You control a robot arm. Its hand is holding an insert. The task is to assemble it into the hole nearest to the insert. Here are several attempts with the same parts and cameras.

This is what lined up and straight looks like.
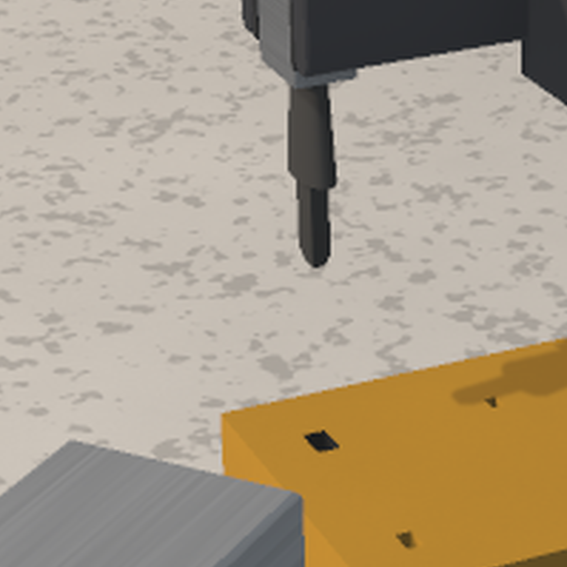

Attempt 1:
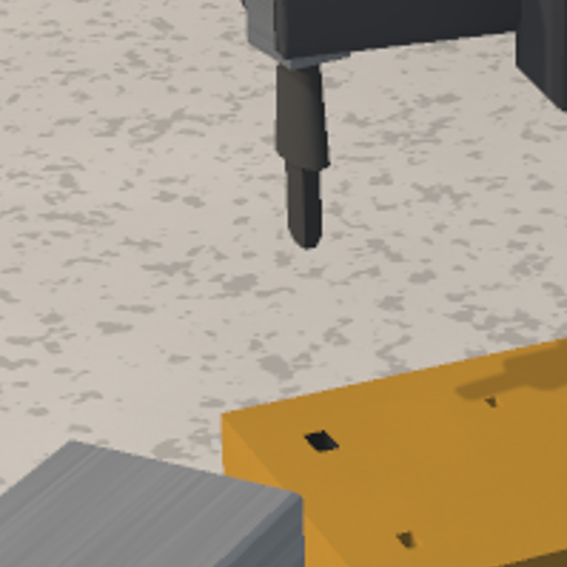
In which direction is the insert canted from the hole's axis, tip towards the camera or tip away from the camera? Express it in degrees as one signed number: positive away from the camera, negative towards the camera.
0
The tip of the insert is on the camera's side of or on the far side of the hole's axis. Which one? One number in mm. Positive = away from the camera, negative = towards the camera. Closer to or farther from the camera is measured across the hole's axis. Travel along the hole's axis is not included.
0

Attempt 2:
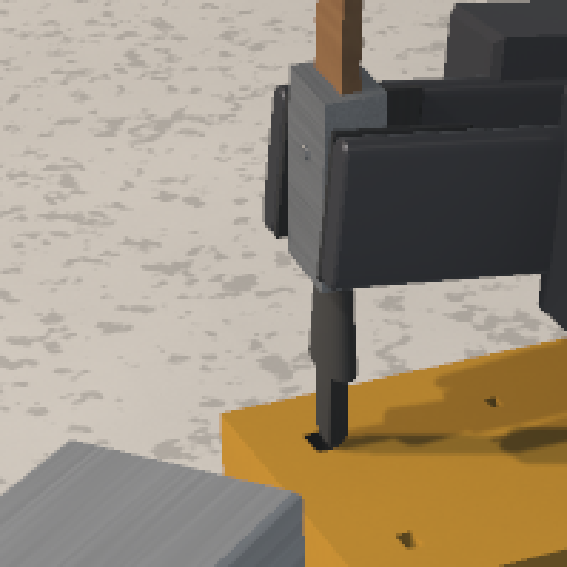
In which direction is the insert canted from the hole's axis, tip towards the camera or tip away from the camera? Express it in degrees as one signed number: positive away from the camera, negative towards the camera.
6
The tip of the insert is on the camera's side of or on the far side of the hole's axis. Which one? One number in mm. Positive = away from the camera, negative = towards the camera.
-1

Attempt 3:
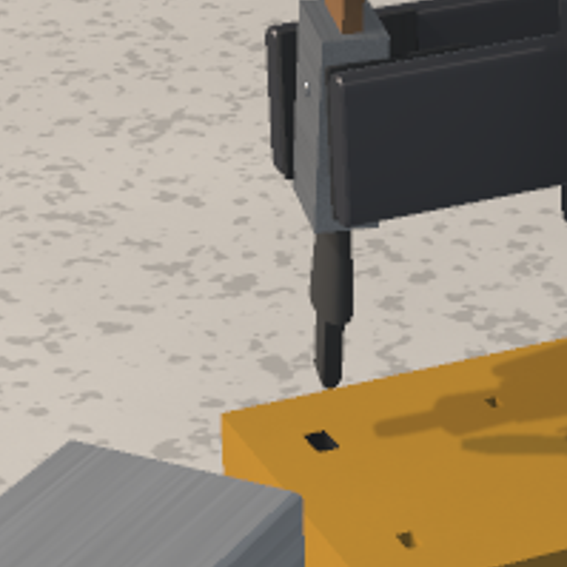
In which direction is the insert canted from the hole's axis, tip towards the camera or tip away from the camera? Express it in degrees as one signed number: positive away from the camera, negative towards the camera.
7
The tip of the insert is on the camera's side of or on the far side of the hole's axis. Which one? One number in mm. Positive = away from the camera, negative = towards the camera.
-1

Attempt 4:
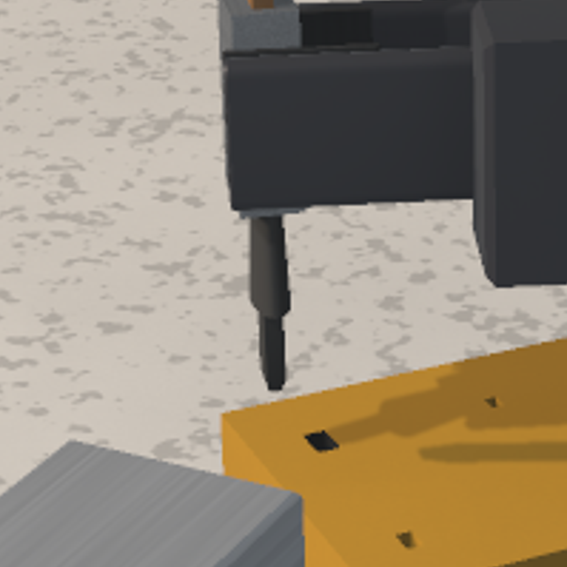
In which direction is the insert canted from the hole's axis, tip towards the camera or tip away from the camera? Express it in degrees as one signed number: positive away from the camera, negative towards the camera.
0
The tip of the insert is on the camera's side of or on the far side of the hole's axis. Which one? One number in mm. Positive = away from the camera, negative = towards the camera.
-3
